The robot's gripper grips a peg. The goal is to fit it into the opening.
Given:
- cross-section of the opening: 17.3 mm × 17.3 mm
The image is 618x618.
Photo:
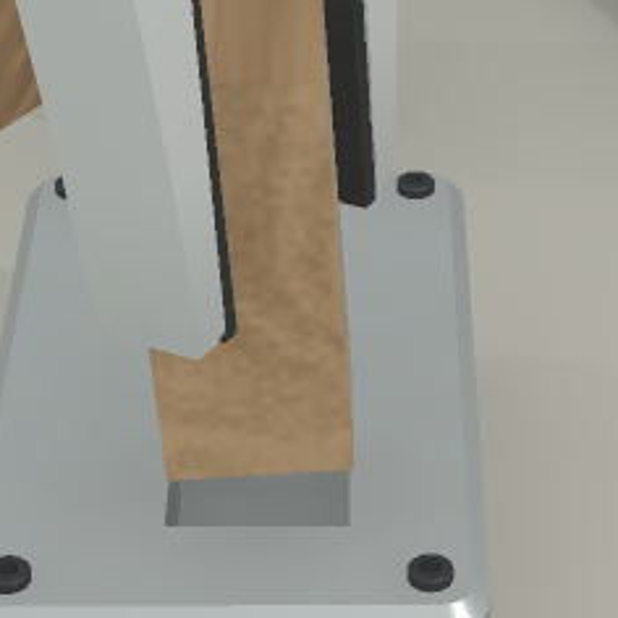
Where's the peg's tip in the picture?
(261, 420)

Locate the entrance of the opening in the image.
(260, 469)

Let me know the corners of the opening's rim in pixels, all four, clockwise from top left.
(175, 415), (350, 415), (349, 525), (164, 526)

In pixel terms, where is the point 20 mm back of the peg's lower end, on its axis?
(241, 234)

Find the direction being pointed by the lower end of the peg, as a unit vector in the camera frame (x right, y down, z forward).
[0.06, 0.78, 0.62]

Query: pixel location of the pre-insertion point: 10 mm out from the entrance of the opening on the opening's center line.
(256, 384)

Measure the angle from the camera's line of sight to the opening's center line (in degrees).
52

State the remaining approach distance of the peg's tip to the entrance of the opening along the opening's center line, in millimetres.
8 mm

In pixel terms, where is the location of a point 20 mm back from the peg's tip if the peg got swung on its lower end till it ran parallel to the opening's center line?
(254, 236)

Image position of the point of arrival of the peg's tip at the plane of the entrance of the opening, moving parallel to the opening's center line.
(264, 491)

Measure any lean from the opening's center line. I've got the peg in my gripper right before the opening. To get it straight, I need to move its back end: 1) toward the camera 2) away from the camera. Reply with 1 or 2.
1

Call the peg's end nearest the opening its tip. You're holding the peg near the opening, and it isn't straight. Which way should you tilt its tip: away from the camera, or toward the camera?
away

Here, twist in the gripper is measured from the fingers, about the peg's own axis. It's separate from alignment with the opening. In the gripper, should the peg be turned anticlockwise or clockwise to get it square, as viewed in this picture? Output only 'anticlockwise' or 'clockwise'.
clockwise

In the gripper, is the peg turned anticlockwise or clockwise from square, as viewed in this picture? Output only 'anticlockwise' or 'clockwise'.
anticlockwise

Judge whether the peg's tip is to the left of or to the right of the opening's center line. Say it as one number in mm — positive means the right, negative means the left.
0

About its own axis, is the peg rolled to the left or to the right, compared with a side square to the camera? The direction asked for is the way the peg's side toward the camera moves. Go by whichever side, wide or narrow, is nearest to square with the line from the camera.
Left

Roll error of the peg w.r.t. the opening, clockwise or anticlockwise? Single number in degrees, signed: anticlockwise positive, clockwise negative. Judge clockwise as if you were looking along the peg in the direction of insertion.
1

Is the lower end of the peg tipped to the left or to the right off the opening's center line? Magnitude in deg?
3° right

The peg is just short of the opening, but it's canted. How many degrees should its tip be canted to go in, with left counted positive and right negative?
+3°

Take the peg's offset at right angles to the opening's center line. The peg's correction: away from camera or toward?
Away from the camera.
